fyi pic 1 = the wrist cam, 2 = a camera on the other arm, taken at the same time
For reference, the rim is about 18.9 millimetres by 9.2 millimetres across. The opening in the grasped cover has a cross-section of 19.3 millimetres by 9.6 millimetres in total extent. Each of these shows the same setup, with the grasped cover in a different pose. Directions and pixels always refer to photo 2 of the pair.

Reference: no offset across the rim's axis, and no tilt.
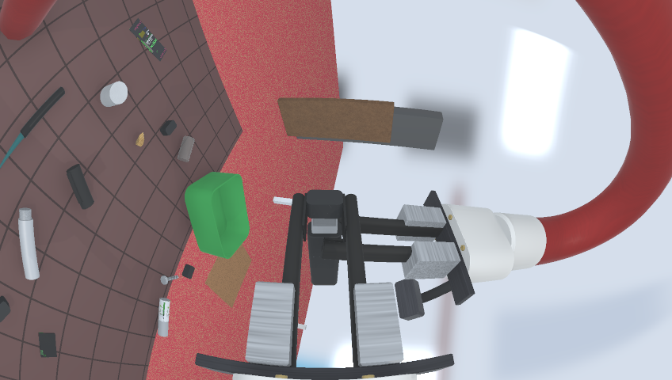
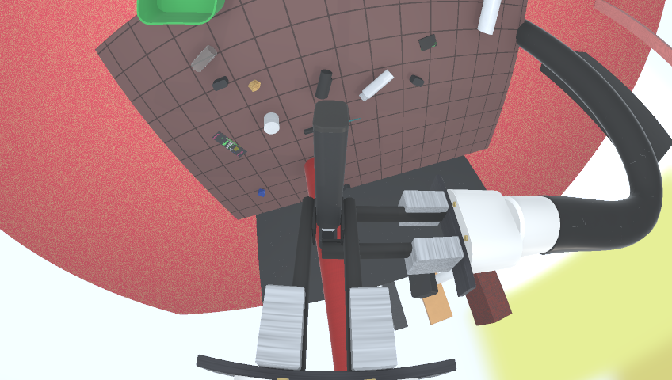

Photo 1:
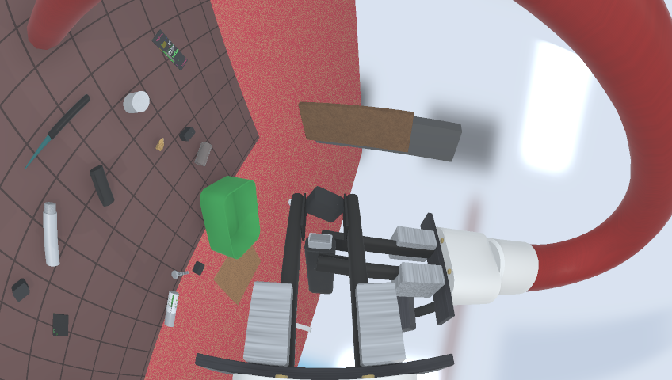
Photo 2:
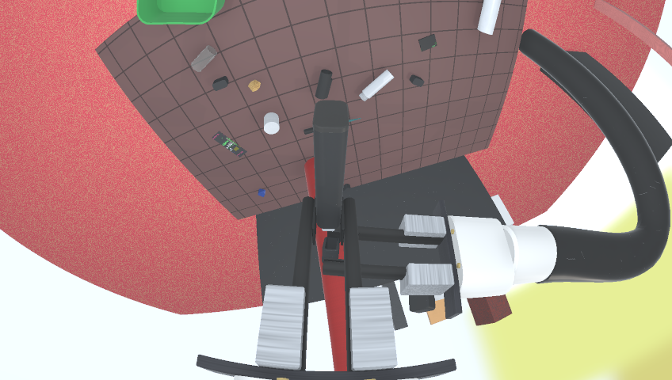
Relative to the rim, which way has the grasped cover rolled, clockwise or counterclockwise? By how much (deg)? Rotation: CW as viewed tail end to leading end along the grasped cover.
5° counterclockwise
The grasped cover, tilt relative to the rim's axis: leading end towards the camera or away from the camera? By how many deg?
31° away
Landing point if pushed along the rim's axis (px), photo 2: [332, 220]
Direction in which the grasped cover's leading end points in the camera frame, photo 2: [0.05, -0.95, -0.30]
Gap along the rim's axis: 35 mm

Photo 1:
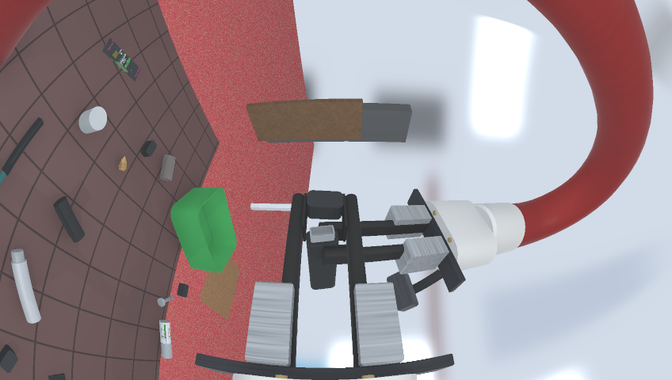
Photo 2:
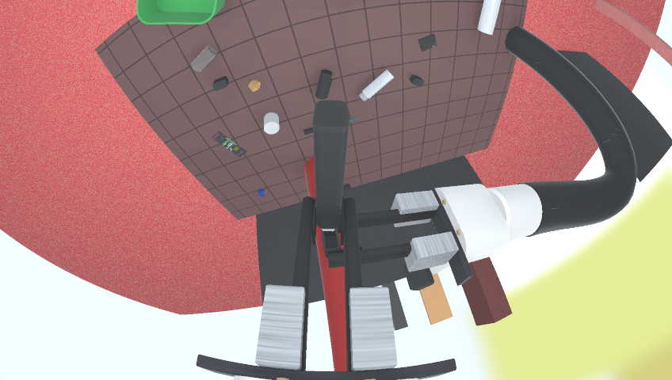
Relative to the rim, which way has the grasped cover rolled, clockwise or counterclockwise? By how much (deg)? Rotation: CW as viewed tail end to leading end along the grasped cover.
8° clockwise
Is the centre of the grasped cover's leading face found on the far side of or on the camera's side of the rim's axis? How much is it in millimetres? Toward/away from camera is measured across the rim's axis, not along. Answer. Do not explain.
1 mm to the camera's side
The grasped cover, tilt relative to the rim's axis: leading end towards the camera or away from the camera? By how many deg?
2° away
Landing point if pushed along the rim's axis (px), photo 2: [331, 221]
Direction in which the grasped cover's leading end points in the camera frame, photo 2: [-0.08, -0.68, -0.73]
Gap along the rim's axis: 24 mm

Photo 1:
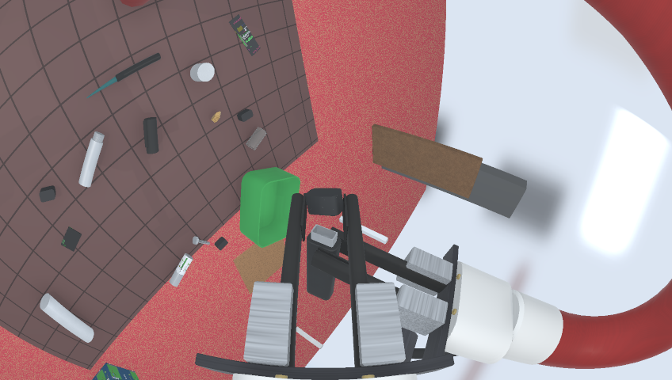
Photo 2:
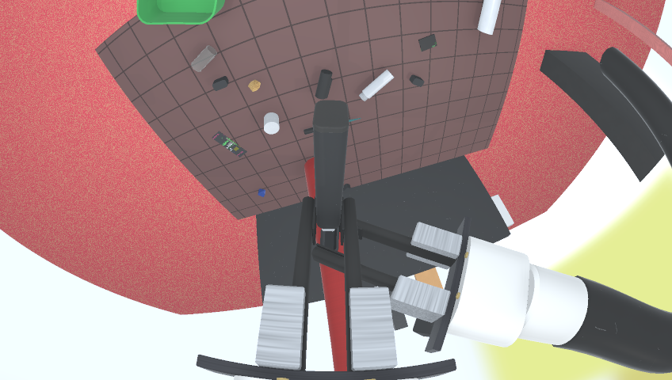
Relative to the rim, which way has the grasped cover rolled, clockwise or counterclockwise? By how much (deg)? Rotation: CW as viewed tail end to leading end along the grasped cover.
0°
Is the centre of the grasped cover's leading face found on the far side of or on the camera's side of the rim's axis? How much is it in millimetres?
1 mm to the camera's side
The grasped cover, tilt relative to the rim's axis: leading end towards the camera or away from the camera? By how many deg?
20° towards
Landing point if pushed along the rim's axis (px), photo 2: [331, 221]
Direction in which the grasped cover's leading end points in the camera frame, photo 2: [0.19, -0.36, -0.91]
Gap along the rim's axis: 24 mm

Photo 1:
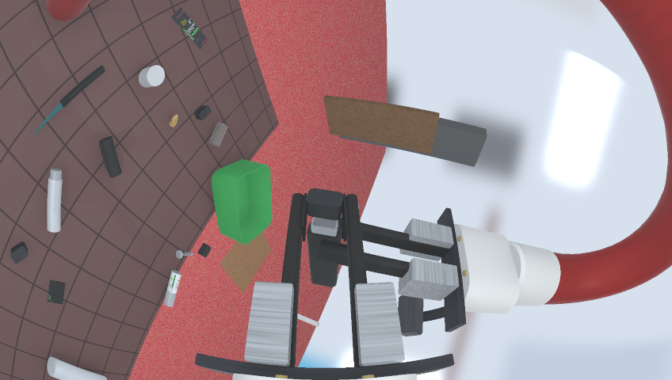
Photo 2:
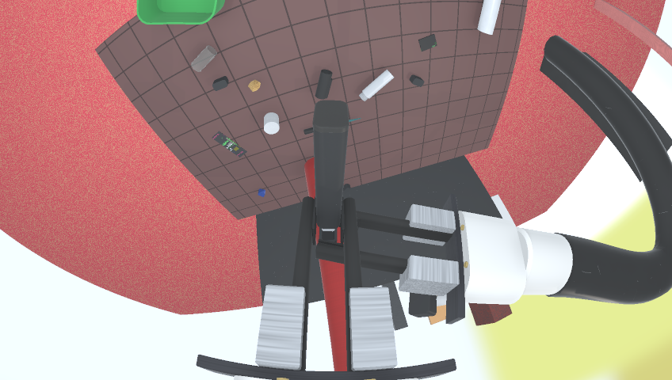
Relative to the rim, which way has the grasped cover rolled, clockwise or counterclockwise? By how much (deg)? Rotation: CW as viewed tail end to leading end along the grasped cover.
0°
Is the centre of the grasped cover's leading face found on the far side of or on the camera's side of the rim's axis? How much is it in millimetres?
0 mm
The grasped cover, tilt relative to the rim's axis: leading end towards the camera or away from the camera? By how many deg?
0°
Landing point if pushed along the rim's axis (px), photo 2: [328, 220]
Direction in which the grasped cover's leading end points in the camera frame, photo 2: [0.04, -0.66, -0.75]
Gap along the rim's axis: 12 mm
